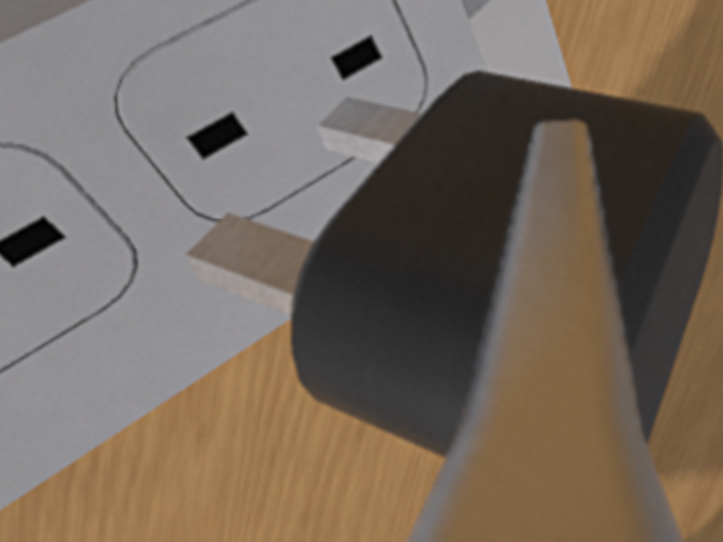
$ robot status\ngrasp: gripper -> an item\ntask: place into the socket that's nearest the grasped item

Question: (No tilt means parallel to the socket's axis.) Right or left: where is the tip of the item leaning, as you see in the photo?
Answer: left
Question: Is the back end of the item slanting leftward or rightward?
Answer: It slants rightward.
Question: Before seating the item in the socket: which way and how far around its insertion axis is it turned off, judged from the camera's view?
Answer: clockwise 8°
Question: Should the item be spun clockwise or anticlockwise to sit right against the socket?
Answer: anticlockwise
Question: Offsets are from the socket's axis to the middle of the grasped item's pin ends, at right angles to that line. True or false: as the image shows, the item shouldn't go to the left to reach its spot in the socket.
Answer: True
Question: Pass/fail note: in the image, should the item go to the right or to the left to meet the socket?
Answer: To the right
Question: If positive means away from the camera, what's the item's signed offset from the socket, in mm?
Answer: -1.9 mm
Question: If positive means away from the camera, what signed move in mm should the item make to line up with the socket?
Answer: +1.9 mm
